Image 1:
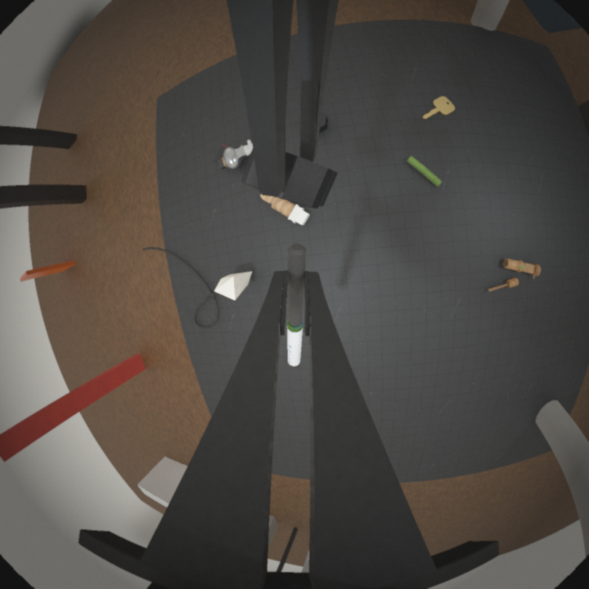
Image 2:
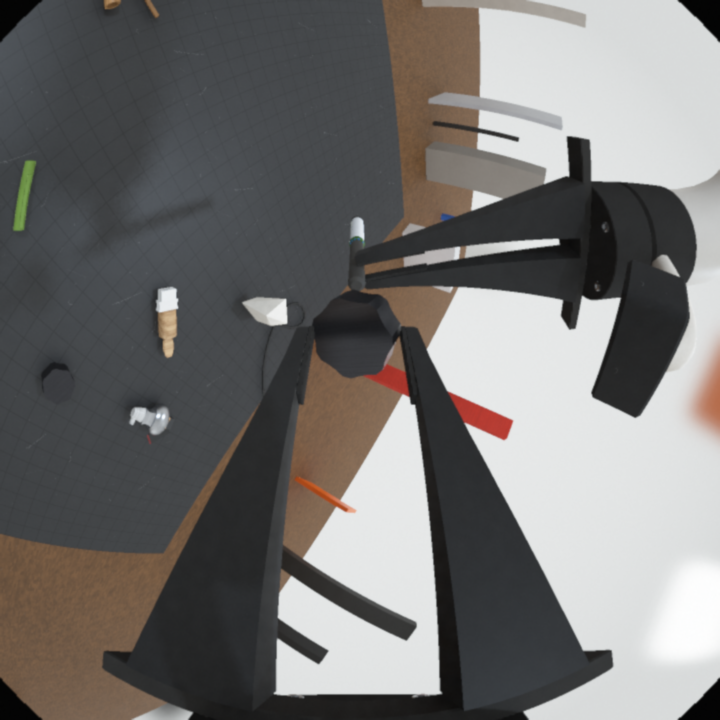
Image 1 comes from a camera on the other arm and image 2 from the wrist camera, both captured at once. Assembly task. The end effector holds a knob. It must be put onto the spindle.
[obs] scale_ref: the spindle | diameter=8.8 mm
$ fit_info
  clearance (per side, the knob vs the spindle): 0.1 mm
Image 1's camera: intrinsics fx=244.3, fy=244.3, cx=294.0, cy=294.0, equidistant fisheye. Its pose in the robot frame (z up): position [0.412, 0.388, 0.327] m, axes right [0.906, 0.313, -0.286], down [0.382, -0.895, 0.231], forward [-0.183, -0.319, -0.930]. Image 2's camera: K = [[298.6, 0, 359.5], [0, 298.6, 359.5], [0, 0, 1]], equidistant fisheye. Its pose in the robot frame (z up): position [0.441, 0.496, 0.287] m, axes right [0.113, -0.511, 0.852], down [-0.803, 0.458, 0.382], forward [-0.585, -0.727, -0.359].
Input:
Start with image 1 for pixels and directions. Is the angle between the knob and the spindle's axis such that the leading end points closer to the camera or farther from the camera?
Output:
closer

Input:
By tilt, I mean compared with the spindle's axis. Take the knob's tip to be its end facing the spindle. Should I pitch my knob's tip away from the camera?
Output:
Yes.

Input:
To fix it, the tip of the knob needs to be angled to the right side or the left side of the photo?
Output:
It needs to be angled to the right side.

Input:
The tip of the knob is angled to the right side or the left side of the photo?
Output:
It is angled to the left side.
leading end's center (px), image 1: x=282, y=191
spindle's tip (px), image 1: x=297, y=246
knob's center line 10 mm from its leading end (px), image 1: x=291, y=168
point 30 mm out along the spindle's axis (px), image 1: x=298, y=186
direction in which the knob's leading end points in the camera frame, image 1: [-0.36, 0.79, 0.49]
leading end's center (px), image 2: x=362, y=327
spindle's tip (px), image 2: x=356, y=285
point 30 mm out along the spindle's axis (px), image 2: x=356, y=319
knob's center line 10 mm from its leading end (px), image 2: x=354, y=335
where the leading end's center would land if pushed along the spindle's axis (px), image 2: x=362, y=295
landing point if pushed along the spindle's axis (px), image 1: x=283, y=247
